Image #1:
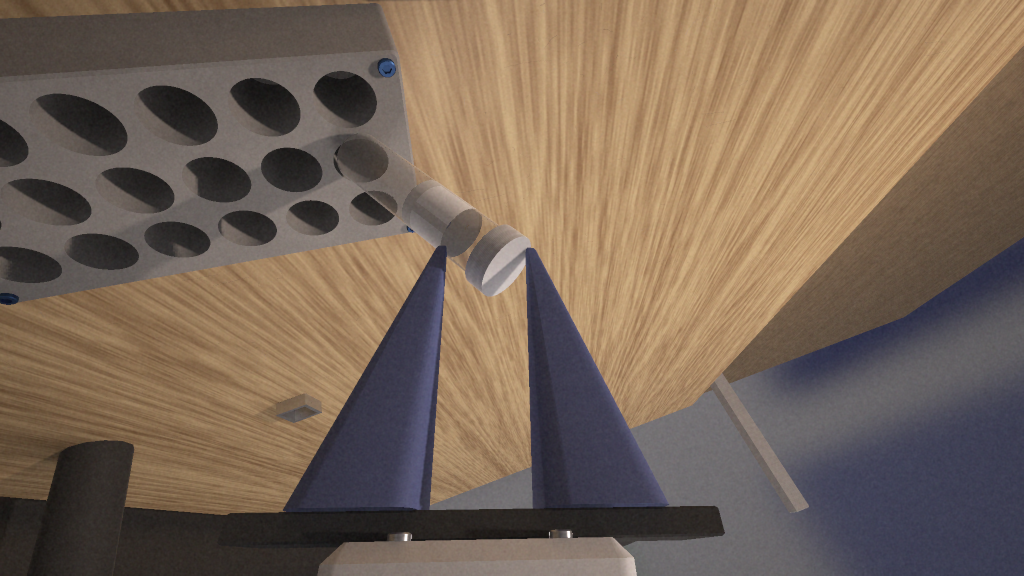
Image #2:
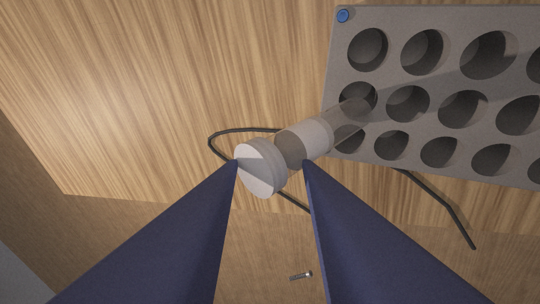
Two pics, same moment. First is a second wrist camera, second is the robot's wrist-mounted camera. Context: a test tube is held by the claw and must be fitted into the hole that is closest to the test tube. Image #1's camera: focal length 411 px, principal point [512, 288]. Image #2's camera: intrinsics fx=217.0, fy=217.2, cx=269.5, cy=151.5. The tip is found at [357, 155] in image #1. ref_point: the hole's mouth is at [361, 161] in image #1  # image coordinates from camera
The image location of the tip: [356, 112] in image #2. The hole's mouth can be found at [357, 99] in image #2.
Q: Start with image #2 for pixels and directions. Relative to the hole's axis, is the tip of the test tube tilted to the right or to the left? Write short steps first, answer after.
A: Tip at [356, 112]
50 mm back along its center line: [310, 138]
If it were straight, that would be at [360, 147]
The difference has a component of 49.4 px to the left
At about 2.12 px/mm, that's 49.4 / 2.12 = 23.3 mm
Its back end leans asin(23.3 / 50) = 28° that way, so its tip points to the right
Answer: Right
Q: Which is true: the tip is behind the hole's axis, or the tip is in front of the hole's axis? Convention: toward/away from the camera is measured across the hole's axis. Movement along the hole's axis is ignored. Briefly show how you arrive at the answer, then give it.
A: Image #2: tip at [356, 112], hole at [357, 99]
Image #1: tip at [357, 155], hole at [361, 161]
Let g be the gap along the axis, d the offset away from image #2's camera, and s the offset to the right in image #2
s ≈ -1.6 mm
In image #2 it looks 7.8 mm out along the axis: 0.27 g + 0.96 d + 0.02 s = 7.8
In image #1 it looks -2.8 mm out along the axis: 0.6 g - 0.75 d + 0.29 s = -2.8
Solving: g = 4.7 mm, d = 6.8 mm
Answer: Behind
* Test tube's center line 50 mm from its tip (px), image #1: [433, 212]
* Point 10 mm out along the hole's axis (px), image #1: [364, 176]
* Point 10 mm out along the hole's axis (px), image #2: [358, 104]
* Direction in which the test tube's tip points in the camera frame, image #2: [0.71, -0.38, 0.59]
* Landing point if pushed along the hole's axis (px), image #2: [356, 110]
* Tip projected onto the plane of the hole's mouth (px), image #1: [356, 148]
